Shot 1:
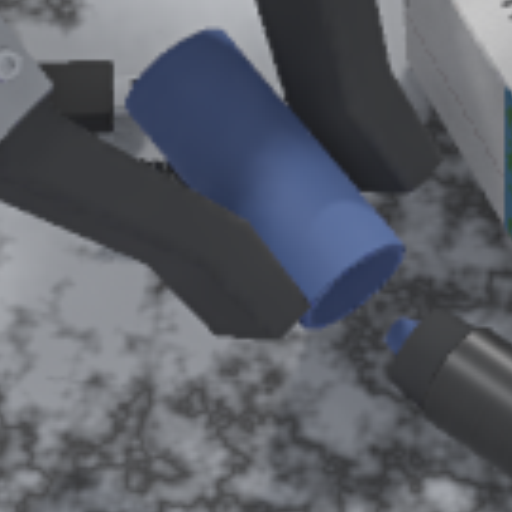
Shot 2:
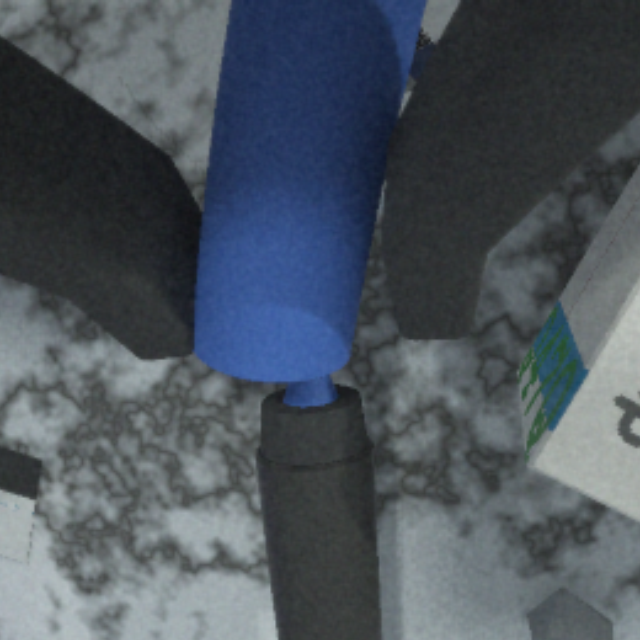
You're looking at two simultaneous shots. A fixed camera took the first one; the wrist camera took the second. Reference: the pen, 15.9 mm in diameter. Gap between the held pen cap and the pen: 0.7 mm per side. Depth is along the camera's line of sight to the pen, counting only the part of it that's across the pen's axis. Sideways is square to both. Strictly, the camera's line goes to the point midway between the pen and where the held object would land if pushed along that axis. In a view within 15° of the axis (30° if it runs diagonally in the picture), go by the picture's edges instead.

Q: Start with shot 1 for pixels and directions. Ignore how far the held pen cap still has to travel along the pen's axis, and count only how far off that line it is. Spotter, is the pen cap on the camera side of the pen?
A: Yes

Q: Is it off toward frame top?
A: Yes

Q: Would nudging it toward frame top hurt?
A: Yes

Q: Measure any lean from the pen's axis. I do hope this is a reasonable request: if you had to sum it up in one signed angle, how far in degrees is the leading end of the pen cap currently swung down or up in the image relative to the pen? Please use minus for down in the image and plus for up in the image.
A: -15°

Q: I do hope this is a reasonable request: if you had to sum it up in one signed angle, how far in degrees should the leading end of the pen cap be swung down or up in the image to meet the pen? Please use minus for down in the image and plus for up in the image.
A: +15°

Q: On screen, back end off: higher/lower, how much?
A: Higher, 15°
